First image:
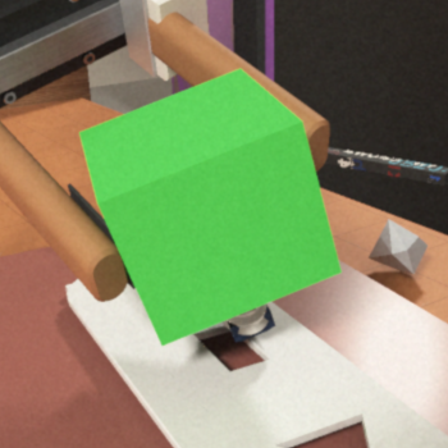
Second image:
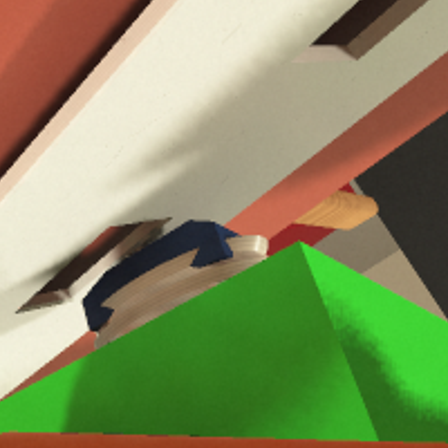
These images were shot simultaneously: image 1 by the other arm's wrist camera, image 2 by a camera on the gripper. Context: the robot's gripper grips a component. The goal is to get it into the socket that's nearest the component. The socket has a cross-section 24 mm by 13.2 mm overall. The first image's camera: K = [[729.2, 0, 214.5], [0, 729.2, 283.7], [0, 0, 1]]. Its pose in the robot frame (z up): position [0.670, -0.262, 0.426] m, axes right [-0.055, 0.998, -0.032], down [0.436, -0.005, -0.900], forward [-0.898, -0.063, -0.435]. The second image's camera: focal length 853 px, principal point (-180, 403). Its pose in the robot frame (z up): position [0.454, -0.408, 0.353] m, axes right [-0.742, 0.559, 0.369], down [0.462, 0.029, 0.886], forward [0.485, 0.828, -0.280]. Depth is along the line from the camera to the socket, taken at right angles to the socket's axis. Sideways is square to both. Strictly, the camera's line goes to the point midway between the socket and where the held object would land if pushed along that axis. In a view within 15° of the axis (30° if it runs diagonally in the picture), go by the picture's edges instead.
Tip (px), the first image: (248, 323)
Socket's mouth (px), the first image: (231, 346)
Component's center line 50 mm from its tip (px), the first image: (199, 186)
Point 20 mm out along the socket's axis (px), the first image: (229, 287)
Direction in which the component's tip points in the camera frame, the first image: [0.30, 0.79, 0.53]
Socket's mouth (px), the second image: (89, 268)
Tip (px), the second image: (161, 253)
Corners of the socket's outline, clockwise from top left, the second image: (16, 312), (108, 228), (169, 219), (73, 300)
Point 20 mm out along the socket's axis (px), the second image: (148, 377)
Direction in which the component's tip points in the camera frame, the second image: [-0.10, -0.91, 0.41]
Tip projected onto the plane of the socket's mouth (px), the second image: (153, 240)
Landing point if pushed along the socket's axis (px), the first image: (248, 330)
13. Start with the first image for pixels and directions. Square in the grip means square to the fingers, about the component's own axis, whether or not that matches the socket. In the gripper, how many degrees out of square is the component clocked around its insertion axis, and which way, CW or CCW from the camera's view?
20° CW
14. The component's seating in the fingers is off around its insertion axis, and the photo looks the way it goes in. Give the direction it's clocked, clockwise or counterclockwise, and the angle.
clockwise, 20°
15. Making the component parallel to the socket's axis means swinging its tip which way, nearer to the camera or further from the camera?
Nearer
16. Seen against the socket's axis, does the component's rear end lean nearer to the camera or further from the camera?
Nearer
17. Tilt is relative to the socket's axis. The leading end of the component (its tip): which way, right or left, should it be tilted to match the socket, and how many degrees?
Left, 15°
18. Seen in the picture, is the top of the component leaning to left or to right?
left
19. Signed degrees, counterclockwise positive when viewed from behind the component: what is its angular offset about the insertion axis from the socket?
-14
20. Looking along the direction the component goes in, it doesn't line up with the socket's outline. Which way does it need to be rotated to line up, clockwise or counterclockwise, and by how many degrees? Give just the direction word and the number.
counterclockwise 14
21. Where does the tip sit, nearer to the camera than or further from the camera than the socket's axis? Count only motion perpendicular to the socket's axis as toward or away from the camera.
Further
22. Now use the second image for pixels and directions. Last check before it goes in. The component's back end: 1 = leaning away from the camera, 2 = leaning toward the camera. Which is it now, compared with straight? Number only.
2
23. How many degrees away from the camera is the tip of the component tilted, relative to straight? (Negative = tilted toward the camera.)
14°
